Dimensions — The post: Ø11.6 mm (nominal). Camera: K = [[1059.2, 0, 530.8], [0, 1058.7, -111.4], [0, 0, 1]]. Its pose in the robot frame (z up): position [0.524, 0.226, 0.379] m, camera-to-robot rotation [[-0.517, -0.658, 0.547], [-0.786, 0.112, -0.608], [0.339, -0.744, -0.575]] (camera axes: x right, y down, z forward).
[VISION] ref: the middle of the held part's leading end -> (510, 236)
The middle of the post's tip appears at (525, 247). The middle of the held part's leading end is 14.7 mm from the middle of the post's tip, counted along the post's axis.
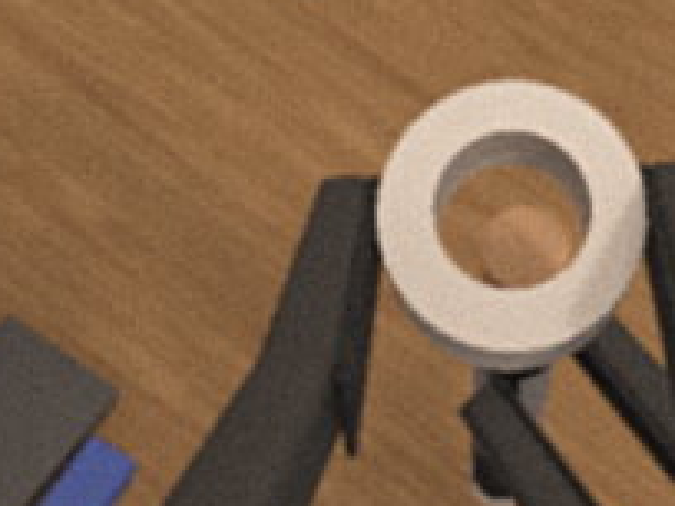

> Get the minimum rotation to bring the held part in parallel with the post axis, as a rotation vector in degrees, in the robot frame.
[5, 6, -2]
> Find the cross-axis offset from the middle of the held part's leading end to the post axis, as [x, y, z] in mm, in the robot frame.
[2.9, -4.4, 1.6]
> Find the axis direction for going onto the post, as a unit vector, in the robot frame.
[0.00, -0.34, -0.94]
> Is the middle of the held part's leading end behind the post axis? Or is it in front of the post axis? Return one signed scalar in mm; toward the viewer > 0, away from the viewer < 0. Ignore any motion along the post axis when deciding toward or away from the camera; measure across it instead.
5
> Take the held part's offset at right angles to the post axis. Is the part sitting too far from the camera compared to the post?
No
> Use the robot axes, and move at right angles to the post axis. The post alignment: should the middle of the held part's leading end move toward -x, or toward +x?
+x
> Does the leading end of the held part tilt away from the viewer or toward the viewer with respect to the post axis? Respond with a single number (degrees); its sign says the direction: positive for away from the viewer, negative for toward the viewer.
8
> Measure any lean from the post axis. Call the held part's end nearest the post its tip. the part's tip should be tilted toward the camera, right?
yes
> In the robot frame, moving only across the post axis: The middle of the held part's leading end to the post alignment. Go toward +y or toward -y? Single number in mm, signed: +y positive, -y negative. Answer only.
-4
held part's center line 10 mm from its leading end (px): (512, 211)
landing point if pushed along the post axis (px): (506, 283)
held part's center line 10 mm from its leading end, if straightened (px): (513, 199)
